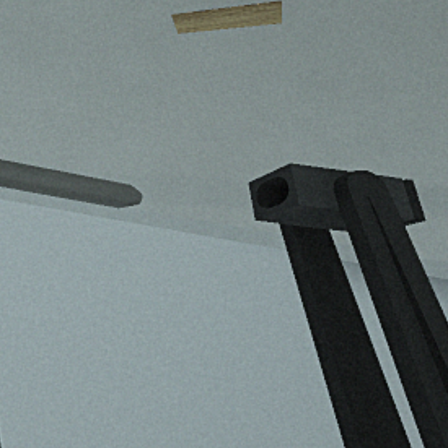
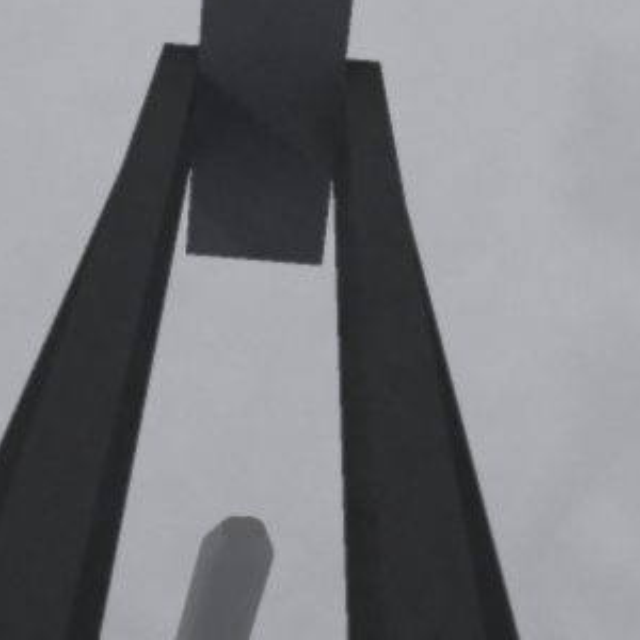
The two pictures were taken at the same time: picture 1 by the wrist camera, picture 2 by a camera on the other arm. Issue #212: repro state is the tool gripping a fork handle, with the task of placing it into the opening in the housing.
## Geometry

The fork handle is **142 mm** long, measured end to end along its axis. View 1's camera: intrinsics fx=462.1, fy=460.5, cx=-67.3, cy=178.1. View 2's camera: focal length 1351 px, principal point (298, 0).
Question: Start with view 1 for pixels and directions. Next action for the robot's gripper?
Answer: Tilt the fork handle's back end 3 deg toward the bottom of the picture and 7 deg away from the viewer, pivoting on its leading end. Turn it 10 deg anticlockwise, as seen from its back end. Shift the fork handle 6.9 mm toward the top of the picture and 1.0 mm away from the viewer. Then slide it straight in.
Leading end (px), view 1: (135, 198)
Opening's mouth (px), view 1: (271, 192)
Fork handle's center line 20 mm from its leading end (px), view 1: (74, 187)
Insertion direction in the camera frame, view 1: [0.99, 0.12, 0.08]
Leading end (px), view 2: (243, 528)
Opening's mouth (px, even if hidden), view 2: (256, 228)
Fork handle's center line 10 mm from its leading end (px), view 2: (228, 580)
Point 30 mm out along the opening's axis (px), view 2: (239, 415)
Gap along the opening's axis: 43.0 mm
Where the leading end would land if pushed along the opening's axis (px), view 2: (269, 263)
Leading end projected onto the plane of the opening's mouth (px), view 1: (271, 215)
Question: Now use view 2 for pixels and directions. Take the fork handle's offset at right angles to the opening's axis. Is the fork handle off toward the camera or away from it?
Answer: toward
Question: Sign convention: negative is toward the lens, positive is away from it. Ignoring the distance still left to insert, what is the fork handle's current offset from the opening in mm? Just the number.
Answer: -6.7
